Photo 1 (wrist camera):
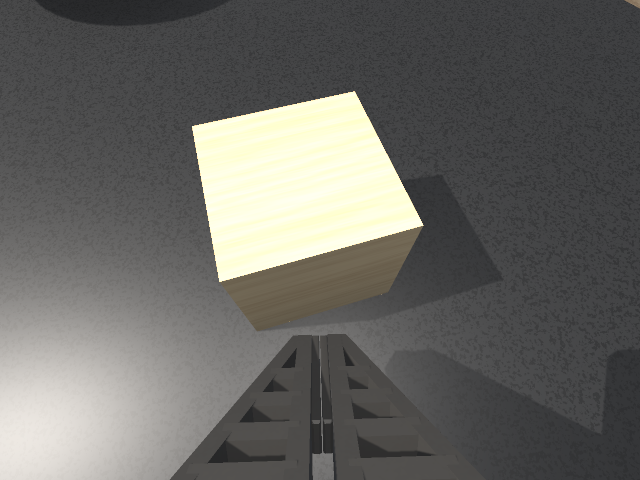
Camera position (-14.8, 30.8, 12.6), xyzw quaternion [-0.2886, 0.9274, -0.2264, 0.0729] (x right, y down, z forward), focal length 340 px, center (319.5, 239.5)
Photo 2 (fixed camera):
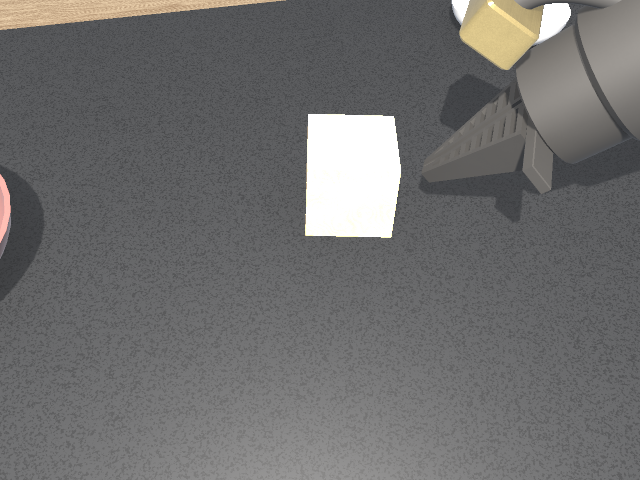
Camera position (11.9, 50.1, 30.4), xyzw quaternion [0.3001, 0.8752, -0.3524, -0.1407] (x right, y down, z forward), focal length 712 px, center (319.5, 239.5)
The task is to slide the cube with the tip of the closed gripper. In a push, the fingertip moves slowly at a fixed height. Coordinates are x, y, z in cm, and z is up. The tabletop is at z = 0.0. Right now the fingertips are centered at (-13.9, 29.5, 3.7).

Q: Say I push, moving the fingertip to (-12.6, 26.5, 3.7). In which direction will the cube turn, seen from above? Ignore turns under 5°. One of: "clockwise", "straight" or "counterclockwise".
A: counterclockwise

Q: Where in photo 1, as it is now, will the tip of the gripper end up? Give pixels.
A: (342, 236)

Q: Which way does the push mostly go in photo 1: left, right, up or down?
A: up

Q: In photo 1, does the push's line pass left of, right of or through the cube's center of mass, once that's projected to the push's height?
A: Right of it

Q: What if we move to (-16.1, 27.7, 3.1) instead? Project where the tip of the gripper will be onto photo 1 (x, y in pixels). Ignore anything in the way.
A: (424, 343)

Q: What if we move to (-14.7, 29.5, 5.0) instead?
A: (352, 359)
